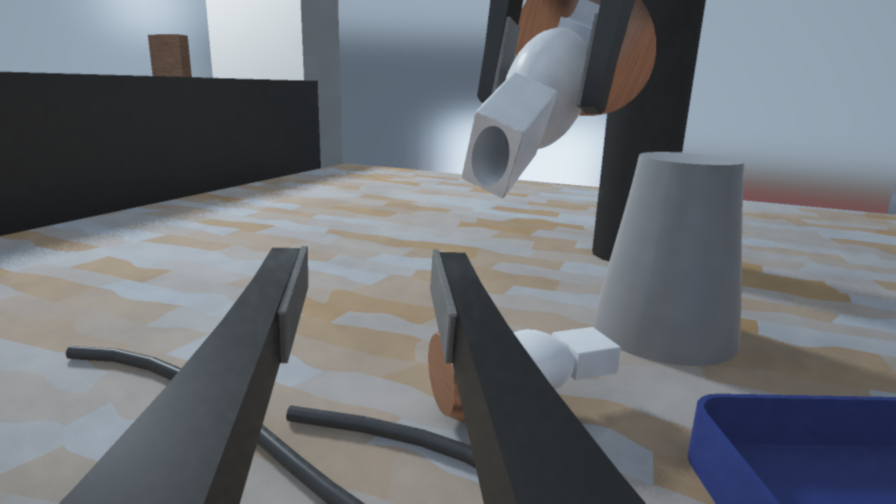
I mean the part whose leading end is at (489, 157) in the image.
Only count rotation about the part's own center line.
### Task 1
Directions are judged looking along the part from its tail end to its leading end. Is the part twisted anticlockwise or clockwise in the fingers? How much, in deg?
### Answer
anticlockwise, 23°

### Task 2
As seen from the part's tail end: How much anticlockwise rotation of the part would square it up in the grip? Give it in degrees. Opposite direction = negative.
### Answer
-23

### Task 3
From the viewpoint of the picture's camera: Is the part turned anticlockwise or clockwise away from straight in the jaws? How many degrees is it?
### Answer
clockwise, 23°
